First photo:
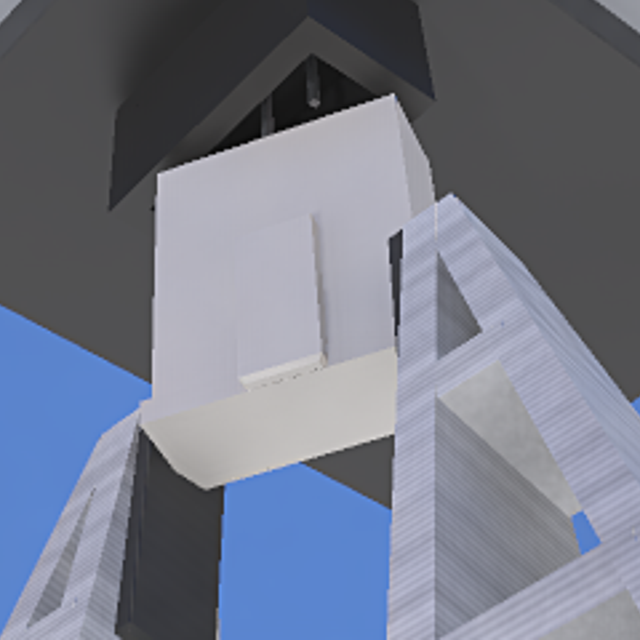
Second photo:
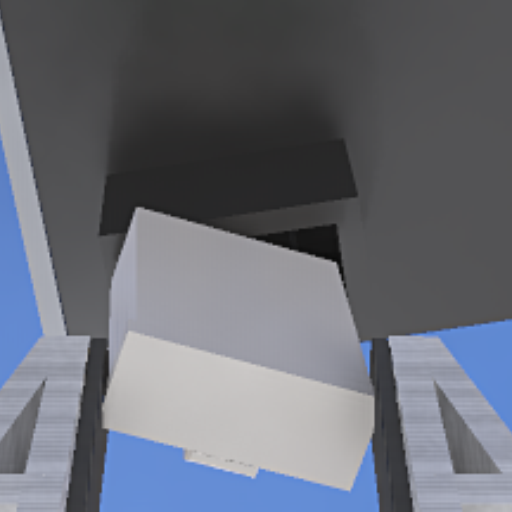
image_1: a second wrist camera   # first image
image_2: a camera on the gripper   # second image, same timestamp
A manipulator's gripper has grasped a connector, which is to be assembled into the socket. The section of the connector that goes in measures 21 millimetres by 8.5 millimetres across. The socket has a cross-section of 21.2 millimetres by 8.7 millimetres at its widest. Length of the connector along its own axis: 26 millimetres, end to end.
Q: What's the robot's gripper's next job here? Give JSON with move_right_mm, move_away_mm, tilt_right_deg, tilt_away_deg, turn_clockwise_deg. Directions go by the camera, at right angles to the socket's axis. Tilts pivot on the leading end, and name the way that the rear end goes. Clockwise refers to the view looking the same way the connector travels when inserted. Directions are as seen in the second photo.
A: {"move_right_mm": 1.4, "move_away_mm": 1.4, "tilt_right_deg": -2, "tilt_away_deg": 3, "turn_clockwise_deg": -27}

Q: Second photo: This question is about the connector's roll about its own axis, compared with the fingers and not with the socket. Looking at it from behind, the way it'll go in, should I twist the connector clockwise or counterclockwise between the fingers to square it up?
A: counterclockwise

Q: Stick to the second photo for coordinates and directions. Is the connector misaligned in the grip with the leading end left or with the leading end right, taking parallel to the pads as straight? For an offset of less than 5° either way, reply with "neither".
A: neither
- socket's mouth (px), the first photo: [268, 158]
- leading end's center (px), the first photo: [293, 166]
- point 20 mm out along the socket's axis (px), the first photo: [276, 334]
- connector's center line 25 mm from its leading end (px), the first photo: [310, 410]
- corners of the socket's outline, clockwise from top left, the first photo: [149, 209], [311, 52], [392, 105], [229, 255]
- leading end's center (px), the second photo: [224, 271]
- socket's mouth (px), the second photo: [238, 277]
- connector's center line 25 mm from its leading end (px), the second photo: [241, 409]
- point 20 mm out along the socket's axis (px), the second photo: [246, 393]
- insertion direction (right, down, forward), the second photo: [-0.03, -0.28, 0.96]
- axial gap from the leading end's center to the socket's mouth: 1.0 mm
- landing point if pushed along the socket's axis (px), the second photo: [223, 266]
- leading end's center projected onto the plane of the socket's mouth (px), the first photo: [293, 158]
